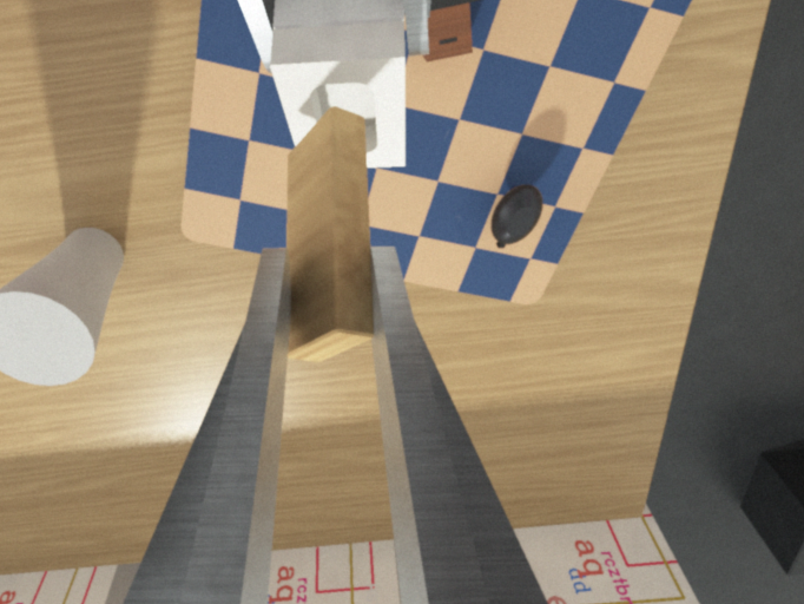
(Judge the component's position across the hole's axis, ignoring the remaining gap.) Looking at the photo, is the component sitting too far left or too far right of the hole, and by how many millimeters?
Too far left, 5 mm

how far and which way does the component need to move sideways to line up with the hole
5 mm right

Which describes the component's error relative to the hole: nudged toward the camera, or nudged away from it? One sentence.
It's nudged toward the camera.

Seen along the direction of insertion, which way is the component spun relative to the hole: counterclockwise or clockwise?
It's spun clockwise.

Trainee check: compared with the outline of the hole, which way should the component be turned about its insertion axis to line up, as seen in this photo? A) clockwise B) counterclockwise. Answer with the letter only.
B

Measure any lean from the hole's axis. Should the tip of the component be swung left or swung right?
It should be swung right.

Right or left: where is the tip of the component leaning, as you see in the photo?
left

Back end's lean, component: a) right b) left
a

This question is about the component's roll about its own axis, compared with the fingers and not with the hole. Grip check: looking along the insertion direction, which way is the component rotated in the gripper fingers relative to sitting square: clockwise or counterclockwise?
Clockwise

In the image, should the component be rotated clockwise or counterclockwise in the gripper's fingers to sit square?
counterclockwise
